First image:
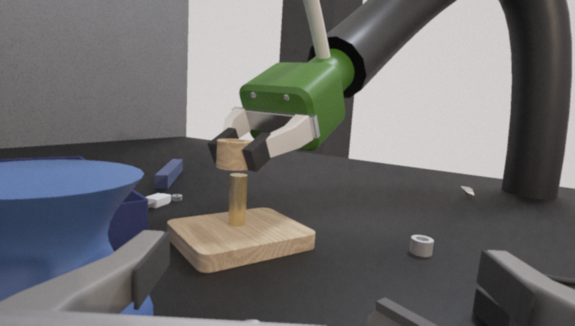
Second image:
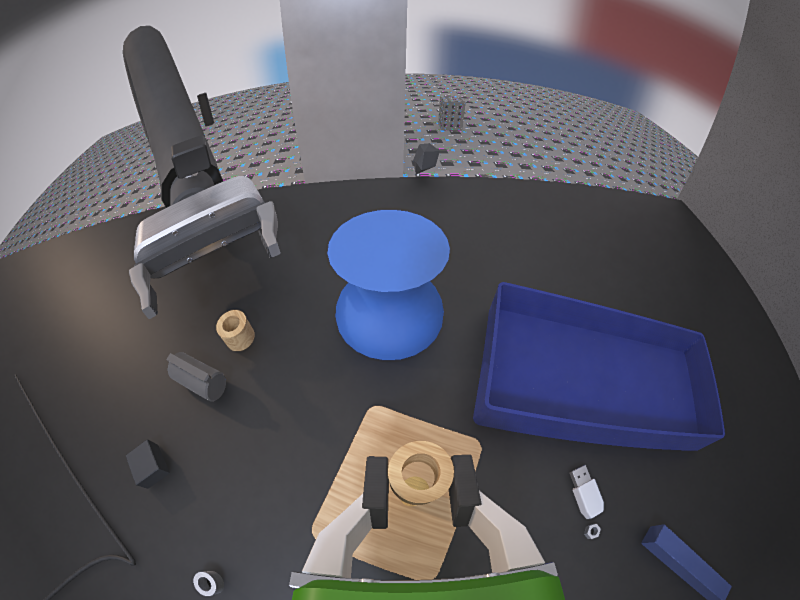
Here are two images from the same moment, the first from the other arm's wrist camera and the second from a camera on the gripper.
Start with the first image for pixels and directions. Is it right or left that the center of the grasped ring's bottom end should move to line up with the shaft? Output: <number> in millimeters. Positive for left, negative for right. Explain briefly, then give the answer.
Bottom at (233, 167), shaft at (238, 174)
Gap along the axis ≈ 6.3 mm
Pushed straight on, it lands at (233, 175)
Its miss has a component of 5.5 px left
Scale that way ≈ 1.31 px/mm
Offset = 5.5 / 1.31 = 4.2 mm
So: -4.2
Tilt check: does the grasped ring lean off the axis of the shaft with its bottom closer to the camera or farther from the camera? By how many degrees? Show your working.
If it were straight, the grasped ring would be seen about 80° from end-on
It's seen about 80° from end-on
Its rear end leans 80 - 80 = 0°
So: 0°
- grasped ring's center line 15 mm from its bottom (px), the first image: (234, 147)
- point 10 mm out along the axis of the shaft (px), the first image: (239, 162)
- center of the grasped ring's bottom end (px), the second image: (417, 477)
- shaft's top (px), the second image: (415, 489)
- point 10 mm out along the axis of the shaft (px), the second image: (416, 488)
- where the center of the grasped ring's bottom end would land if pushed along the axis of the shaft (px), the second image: (416, 479)
